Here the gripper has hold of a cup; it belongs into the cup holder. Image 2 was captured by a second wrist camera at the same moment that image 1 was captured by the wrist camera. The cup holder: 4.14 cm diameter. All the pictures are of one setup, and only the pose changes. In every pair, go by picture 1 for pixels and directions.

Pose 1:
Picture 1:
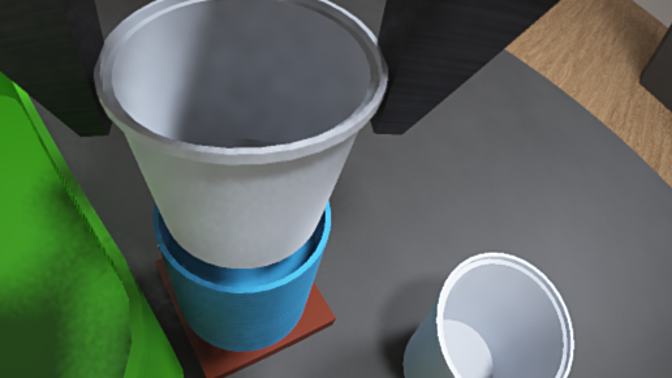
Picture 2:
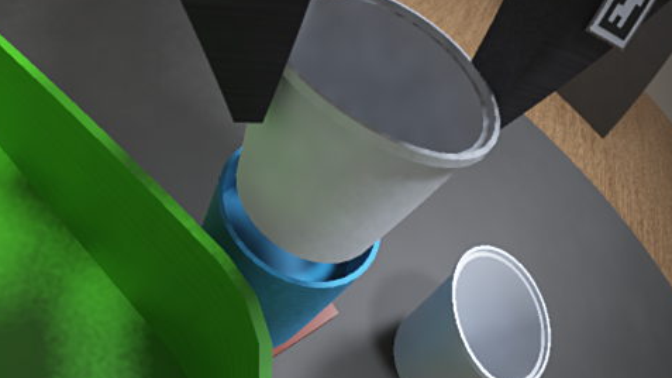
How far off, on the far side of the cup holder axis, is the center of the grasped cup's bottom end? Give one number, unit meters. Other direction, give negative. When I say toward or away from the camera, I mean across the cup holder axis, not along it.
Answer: 0.000
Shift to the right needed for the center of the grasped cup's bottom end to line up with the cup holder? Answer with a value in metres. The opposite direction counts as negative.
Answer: 0.000
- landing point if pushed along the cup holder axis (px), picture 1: (241,210)

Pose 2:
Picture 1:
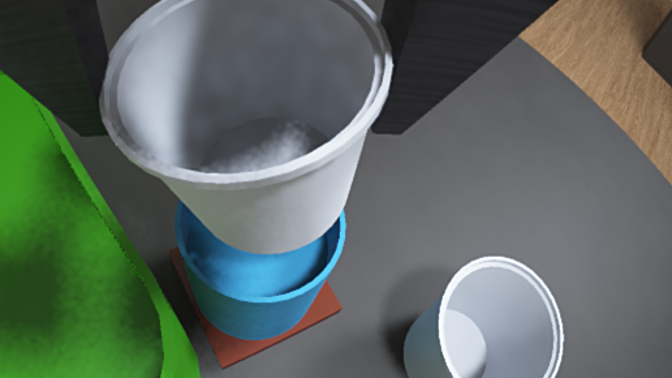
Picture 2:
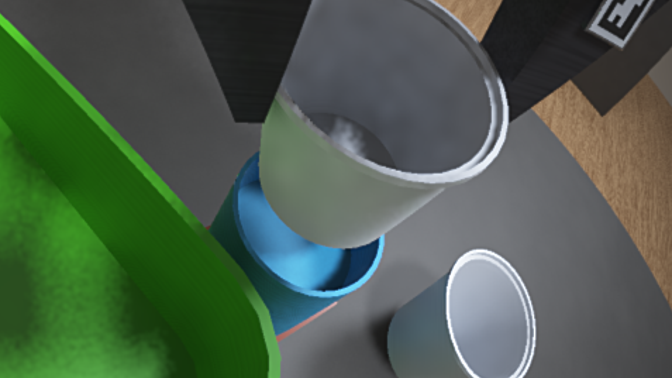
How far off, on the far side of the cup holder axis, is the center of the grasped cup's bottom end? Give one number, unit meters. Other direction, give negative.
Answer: 0.005
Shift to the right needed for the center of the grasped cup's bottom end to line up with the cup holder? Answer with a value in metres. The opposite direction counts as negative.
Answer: -0.001
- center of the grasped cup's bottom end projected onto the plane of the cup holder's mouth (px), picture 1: (267,201)

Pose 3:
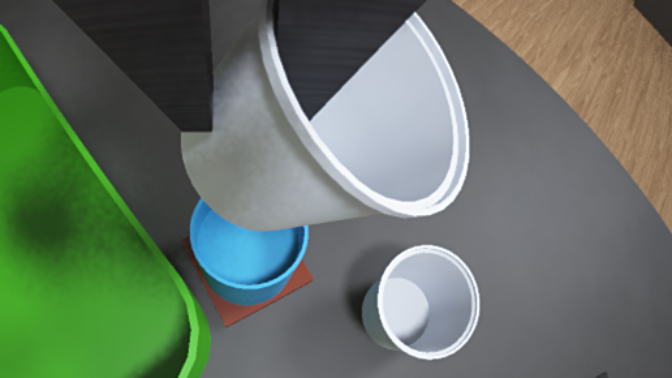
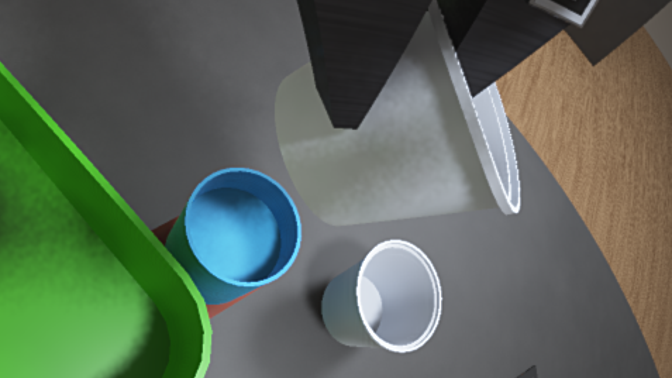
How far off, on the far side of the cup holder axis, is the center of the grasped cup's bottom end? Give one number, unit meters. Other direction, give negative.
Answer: 0.000
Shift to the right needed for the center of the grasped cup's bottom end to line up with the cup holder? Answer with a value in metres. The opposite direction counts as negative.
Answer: 0.000
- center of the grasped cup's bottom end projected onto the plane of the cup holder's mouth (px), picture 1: (249,229)

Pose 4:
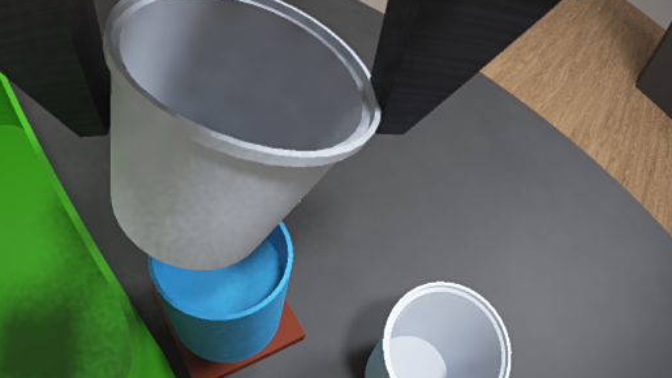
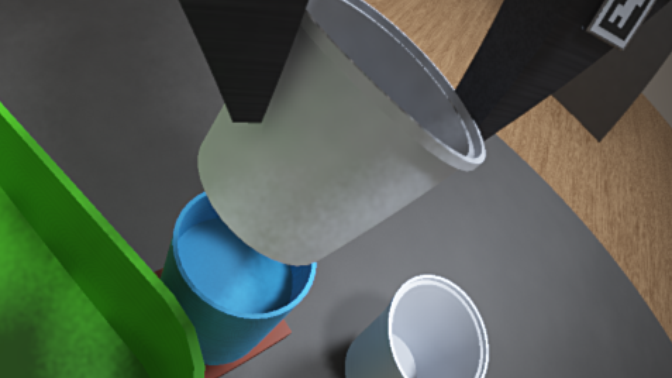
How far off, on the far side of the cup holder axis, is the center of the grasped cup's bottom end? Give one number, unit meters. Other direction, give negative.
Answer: -0.003
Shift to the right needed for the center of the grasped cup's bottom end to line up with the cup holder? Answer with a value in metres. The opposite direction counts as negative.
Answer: 0.005
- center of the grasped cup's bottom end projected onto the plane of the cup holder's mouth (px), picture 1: (203,263)

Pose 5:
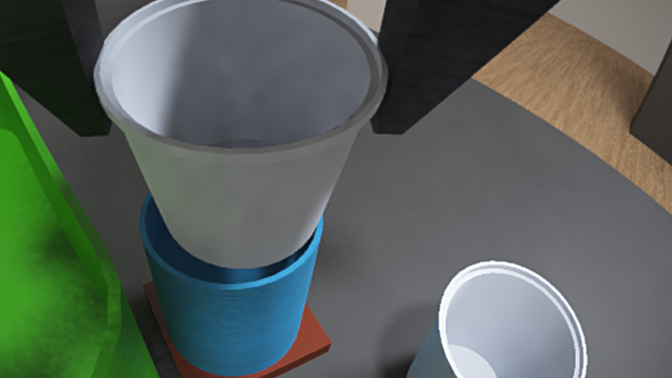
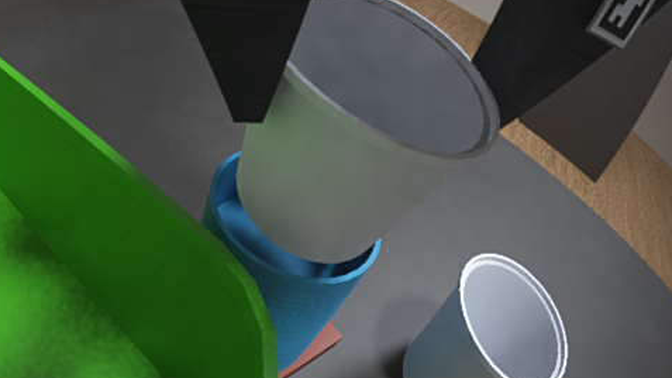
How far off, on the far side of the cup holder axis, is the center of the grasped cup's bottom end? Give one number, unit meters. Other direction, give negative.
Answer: 0.001
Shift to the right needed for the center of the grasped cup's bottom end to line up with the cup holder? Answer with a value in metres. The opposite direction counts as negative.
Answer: -0.003
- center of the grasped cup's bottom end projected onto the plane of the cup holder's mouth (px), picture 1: (241,207)

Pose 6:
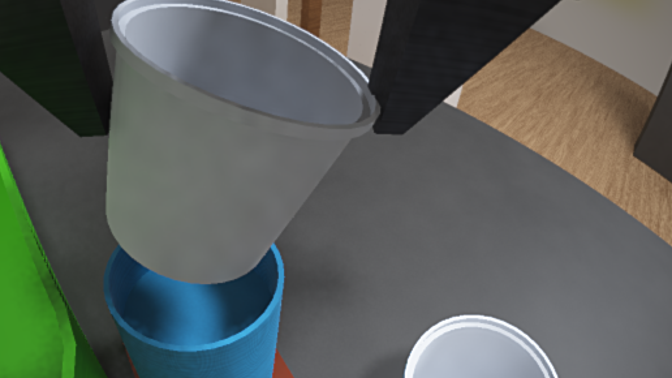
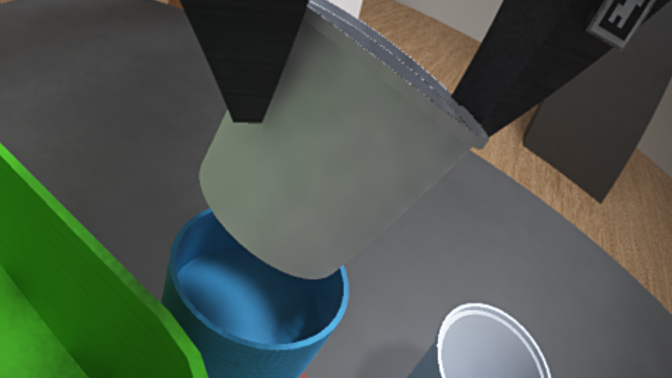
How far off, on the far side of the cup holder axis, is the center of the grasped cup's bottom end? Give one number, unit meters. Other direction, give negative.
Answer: 0.004
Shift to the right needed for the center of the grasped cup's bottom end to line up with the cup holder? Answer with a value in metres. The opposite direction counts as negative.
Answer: -0.001
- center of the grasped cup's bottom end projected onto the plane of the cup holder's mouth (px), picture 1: (194,256)
